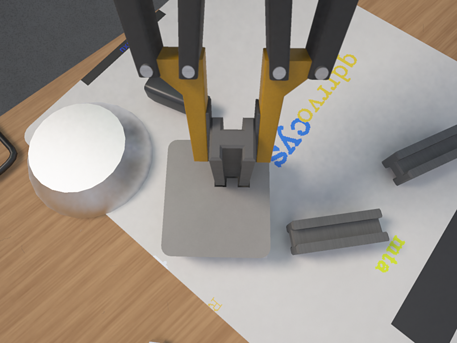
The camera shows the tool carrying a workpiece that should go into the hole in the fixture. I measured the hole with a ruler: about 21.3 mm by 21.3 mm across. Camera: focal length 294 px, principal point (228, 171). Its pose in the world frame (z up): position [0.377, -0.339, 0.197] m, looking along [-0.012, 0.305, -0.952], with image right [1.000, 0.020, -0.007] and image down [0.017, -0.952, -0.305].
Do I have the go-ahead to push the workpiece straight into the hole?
Yes. It's lined up and straight, so push it straight in.

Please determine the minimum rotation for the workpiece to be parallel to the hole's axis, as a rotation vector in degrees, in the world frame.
[0, 0, 0]

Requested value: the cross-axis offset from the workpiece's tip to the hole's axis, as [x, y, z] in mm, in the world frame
[0.1, 0.1, 0.0]

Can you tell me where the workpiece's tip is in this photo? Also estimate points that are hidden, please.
(232, 169)

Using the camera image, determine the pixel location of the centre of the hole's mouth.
(232, 169)

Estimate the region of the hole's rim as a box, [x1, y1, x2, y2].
[214, 152, 249, 187]

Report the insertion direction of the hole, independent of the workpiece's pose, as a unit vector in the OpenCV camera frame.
[0.01, 0.23, 0.97]

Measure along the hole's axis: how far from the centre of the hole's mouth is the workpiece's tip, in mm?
Unclear from nearly end-on: roughly 0 to 16 mm. A side view would help.

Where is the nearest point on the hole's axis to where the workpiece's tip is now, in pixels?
(232, 169)

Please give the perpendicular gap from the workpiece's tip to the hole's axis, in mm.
0 mm
